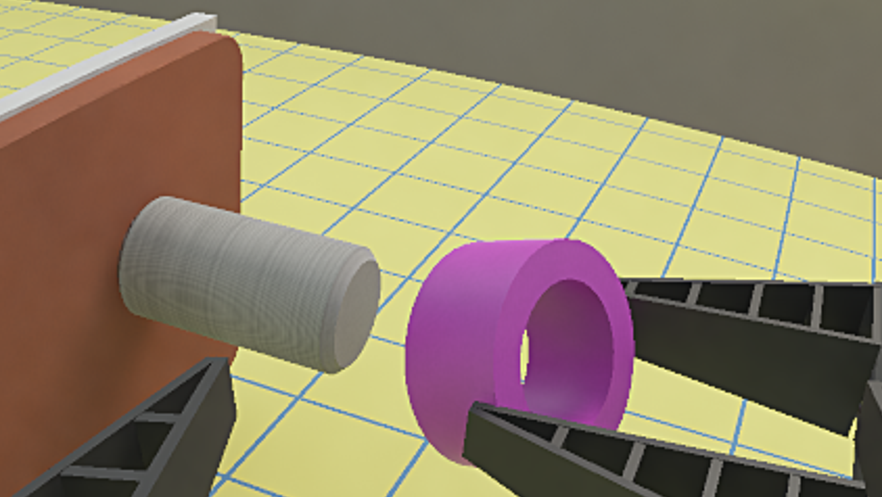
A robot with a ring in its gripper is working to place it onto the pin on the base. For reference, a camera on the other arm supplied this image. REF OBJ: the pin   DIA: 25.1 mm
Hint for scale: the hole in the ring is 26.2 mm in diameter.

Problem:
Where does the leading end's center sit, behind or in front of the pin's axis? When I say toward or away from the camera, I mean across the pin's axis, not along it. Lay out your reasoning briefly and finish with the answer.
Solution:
Leading end at x=482, y=354, pin at x=358, y=313
Gap along the axis ≈ 26.4 mm
Pushed straight on, it lands at x=345, y=315
Its miss has a component of 12.7 px toward the viewer
Scale that way ≈ 1.83 px/mm
Offset = 12.7 / 1.83 = 6.9 mm
Answer: in front
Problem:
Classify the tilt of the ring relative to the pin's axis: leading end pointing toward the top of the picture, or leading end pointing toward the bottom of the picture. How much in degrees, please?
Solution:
down, 10 degrees
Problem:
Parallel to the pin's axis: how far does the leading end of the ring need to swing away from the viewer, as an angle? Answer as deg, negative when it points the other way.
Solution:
-29
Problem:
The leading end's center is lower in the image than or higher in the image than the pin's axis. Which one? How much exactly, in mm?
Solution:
lower, 0.9 mm
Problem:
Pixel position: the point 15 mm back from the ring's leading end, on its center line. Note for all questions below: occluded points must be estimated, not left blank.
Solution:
x=551, y=358
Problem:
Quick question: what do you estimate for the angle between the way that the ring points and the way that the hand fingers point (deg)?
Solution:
30 degrees
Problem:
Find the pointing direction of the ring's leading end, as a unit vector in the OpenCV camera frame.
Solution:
[-0.73, -0.04, 0.69]
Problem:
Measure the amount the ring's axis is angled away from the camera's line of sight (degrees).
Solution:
50 degrees
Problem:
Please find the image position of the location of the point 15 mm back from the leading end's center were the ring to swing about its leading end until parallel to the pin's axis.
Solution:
x=563, y=377
